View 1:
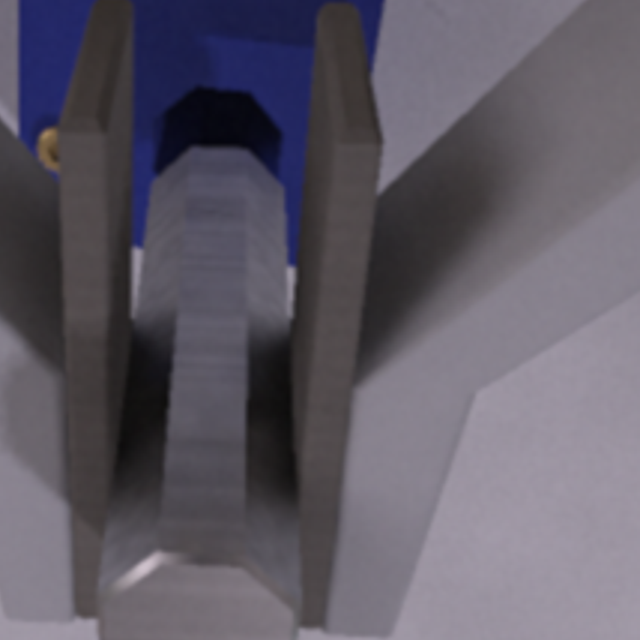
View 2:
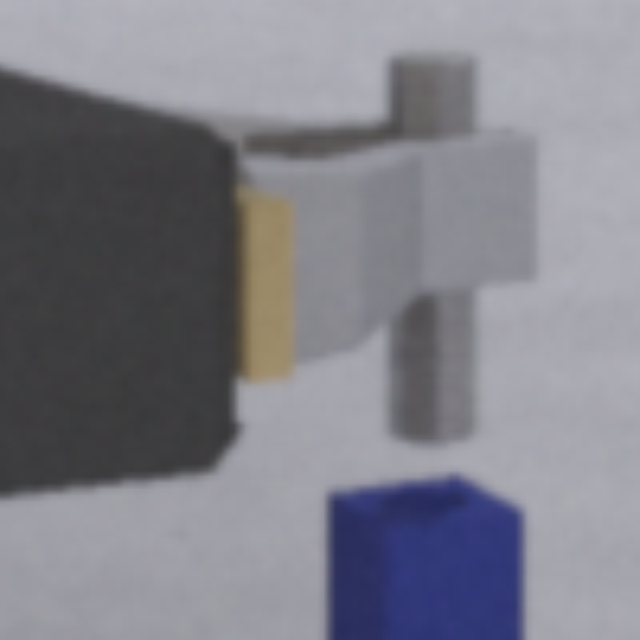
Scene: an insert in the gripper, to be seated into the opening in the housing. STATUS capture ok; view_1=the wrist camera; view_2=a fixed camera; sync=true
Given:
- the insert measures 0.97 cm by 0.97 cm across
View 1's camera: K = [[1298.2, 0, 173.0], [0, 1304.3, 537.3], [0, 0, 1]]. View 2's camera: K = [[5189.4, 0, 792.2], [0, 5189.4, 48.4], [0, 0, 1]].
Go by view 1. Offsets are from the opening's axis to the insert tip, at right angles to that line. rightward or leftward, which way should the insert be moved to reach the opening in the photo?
leftward

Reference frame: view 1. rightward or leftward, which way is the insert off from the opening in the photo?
rightward

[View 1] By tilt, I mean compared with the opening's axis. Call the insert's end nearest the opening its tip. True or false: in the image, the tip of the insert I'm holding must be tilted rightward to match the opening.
True

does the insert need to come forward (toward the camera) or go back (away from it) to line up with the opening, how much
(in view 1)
forward, 1 mm

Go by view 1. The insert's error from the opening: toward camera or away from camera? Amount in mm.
Away from camera, 1 mm.
